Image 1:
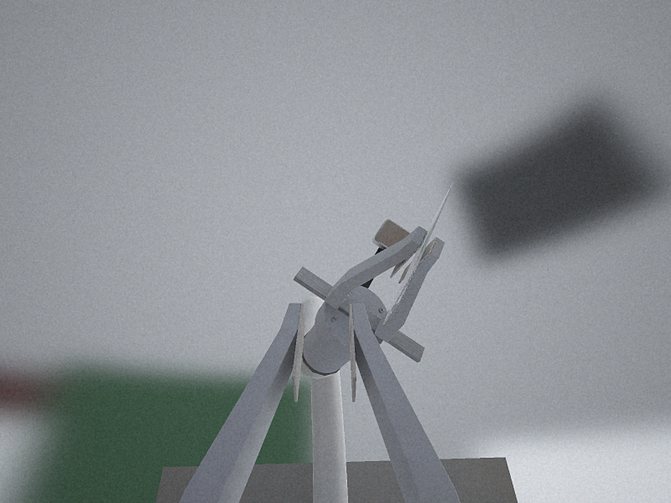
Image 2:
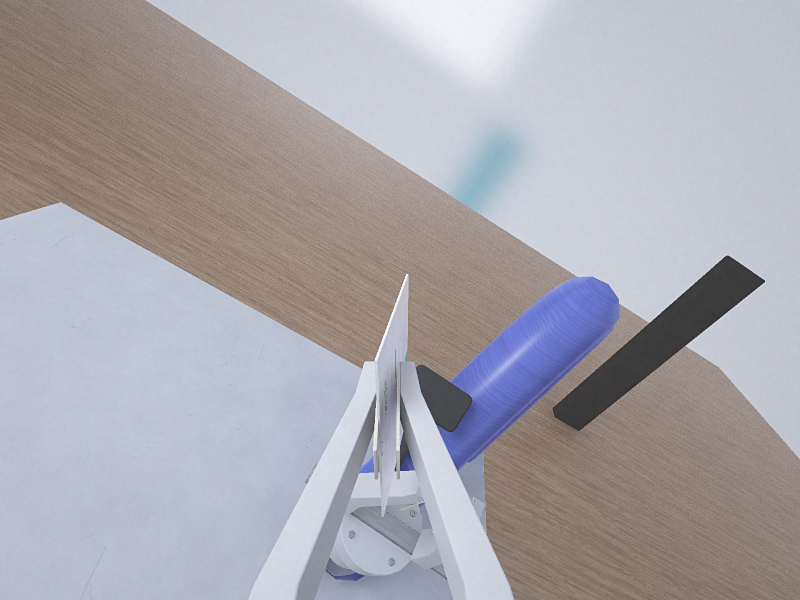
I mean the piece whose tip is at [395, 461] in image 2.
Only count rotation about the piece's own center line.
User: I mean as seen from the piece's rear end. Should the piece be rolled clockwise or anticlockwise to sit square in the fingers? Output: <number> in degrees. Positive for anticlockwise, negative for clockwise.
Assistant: +11
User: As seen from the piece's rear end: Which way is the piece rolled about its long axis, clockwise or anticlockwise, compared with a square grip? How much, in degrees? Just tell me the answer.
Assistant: clockwise, 11 degrees
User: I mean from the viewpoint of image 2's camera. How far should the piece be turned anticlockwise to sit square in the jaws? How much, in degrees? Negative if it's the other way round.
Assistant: +11
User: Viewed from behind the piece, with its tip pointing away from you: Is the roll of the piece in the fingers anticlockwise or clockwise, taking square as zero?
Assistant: clockwise
